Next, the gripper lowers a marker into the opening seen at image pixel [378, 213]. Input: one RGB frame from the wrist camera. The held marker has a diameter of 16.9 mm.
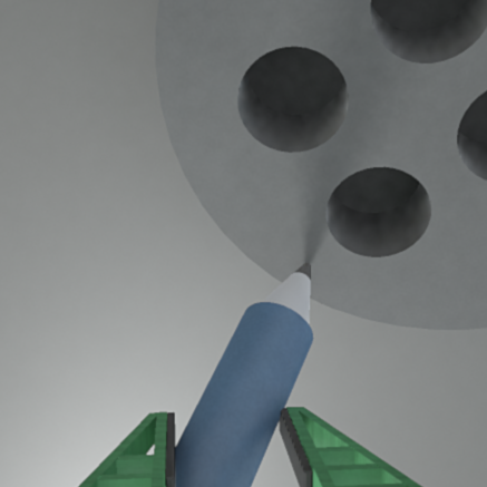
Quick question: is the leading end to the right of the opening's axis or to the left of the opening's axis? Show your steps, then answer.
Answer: Leading end at (307, 265), opening at (378, 213)
Gap along the axis ≈ 0.5 mm
Pushed straight in, it lands at (307, 264)
Its miss has a component of 71.4 px to the left
Scale that way ≈ 4.25 px/mm
Offset = 71.4 / 4.25 = 16.8 mm
So: left
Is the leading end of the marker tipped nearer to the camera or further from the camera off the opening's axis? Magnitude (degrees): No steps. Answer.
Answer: nearer, 12°
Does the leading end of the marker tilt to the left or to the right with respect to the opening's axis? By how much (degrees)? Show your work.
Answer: Leading end at (307, 265)
50 mm back along its center line: (230, 428)
If it were straight, that would be at (300, 405)
The difference has a component of 74.2 px to the left
At about 4.99 px/mm, that's 74.2 / 4.99 = 14.9 mm
Its rear end leans asin(14.9 / 50) = 17° that way, so its leading end points to the right
So: right, 17°
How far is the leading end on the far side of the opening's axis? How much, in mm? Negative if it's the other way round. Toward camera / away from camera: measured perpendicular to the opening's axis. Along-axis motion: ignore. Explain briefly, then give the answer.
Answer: Leading end at (307, 265), opening at (378, 213)
Gap along the axis ≈ 0.5 mm
Pushed straight in, it lands at (307, 264)
Its miss has a component of 48.4 px further from the camera
Scale that way ≈ 3.6 px/mm
Offset = 48.4 / 3.6 = 13.4 mm
So: 13.4
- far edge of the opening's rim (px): (377, 257)
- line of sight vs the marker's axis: 48°
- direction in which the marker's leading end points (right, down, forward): [0.39, -0.70, 0.60]
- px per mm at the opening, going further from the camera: 3.8
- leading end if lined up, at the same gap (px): (378, 214)
